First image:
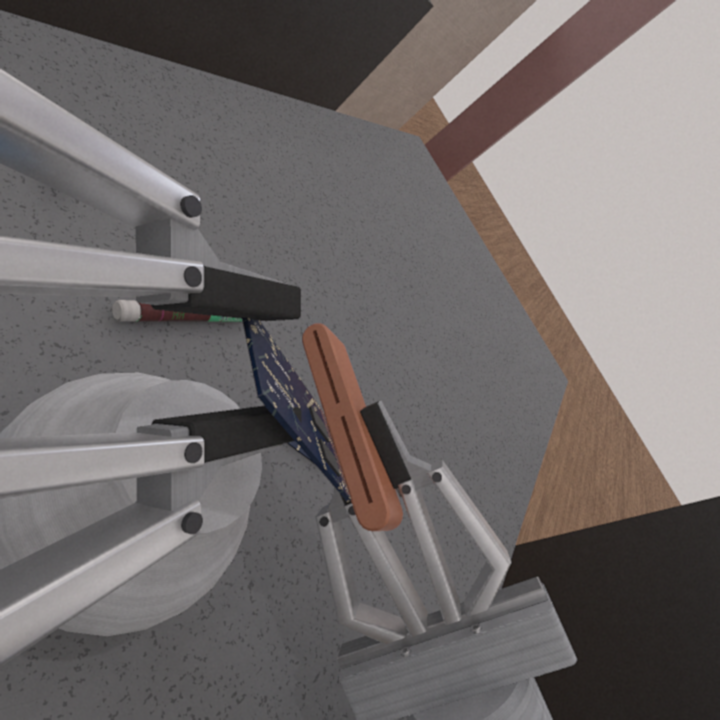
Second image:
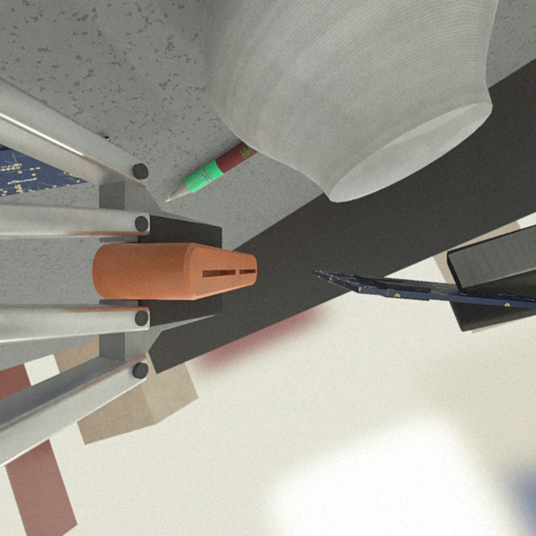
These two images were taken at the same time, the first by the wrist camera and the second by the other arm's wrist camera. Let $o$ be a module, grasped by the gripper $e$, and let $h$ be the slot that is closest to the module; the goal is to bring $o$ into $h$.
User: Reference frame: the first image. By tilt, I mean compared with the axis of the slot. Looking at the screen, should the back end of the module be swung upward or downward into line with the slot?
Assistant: downward
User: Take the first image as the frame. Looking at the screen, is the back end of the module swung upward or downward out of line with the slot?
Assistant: upward
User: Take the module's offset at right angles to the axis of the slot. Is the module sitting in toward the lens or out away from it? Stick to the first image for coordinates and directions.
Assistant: in
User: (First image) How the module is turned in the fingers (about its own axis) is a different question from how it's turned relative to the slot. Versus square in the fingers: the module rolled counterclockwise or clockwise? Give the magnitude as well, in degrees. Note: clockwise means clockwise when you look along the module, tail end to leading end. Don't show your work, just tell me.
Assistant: 31.6° counterclockwise
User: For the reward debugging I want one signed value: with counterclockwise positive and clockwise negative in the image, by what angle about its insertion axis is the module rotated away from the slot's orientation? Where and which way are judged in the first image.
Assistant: 4.9°
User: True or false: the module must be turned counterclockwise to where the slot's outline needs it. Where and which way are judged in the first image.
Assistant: False
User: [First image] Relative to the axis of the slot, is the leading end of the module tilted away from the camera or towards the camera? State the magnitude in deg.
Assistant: 8.1° towards
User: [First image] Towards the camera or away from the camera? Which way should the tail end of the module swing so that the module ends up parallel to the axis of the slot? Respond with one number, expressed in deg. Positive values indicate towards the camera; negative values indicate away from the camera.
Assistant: 8.1
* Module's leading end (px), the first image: (334, 453)
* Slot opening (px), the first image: (356, 457)
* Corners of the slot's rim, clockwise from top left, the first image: (340, 417), (344, 415), (372, 502), (368, 503)
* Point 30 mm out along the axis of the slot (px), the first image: (331, 447)
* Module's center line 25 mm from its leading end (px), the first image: (307, 418)
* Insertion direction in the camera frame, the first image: [0.30, 0.32, 0.90]
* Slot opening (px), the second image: (221, 272)
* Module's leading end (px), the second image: (330, 279)
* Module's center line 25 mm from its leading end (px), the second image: (405, 286)
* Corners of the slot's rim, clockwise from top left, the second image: (202, 270), (235, 269), (235, 274), (202, 277)
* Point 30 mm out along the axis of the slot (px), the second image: (314, 273)
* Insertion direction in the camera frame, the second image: [-0.99, 0.00, 0.13]
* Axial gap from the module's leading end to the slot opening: 34.9 mm
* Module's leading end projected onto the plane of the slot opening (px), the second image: (218, 279)
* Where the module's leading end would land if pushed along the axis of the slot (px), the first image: (362, 464)
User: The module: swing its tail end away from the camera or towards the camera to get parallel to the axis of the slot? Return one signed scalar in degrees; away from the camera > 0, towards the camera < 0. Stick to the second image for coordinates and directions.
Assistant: -18.2
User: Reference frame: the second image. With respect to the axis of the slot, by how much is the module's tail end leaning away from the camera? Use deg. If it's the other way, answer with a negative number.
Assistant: 18.2
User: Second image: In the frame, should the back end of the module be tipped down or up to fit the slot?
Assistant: up
